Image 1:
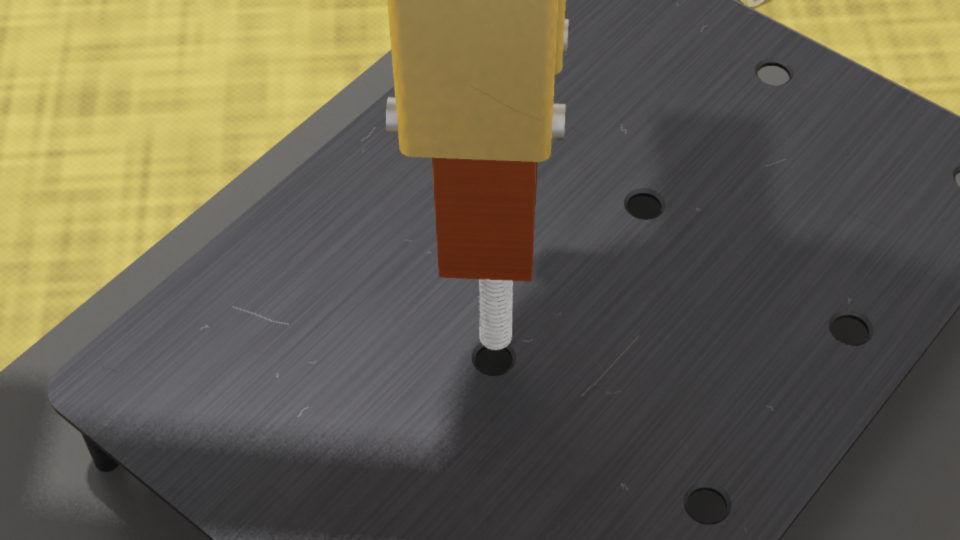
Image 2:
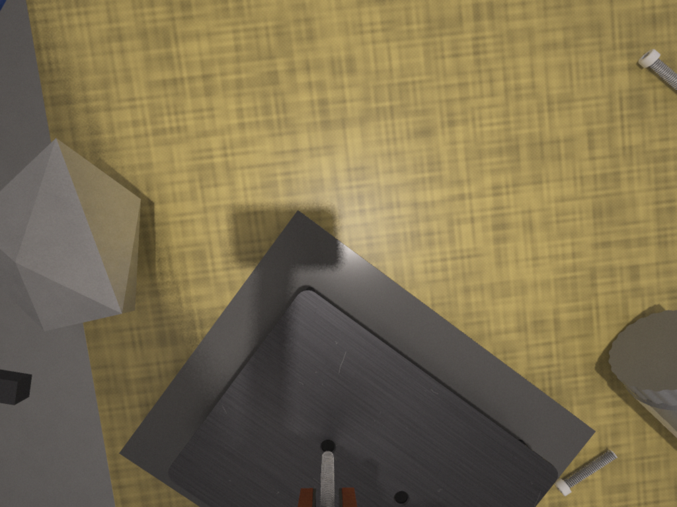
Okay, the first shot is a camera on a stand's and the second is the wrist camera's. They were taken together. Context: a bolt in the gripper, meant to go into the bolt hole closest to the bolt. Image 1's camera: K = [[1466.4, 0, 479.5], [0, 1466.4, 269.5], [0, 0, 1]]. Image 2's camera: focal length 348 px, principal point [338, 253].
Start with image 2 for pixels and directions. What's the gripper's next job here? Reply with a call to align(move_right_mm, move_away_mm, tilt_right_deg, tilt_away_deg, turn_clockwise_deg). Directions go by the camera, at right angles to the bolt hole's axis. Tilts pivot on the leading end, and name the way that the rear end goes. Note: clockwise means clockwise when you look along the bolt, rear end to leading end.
align(0.1, -0.3, 0, 0, 0)
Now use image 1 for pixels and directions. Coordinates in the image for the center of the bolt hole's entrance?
[493, 357]
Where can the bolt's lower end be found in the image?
[495, 337]
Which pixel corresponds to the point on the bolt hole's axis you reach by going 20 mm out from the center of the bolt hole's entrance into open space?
[493, 293]
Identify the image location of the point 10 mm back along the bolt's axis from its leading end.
[495, 304]
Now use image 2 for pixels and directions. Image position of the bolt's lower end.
[327, 456]
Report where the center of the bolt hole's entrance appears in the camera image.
[327, 447]
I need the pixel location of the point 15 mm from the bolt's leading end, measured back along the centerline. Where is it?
[327, 478]
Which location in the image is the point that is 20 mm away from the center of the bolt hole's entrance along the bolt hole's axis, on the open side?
[327, 475]
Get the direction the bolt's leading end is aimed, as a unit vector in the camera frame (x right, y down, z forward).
[-0.03, -0.07, 1.00]
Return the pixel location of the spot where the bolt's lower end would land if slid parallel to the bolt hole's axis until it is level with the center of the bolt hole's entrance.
[327, 448]
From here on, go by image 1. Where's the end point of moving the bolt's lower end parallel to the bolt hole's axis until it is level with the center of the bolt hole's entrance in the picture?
[495, 357]
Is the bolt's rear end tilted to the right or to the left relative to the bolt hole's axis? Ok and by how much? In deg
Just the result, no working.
0°
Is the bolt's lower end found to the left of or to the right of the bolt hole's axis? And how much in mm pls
0 mm
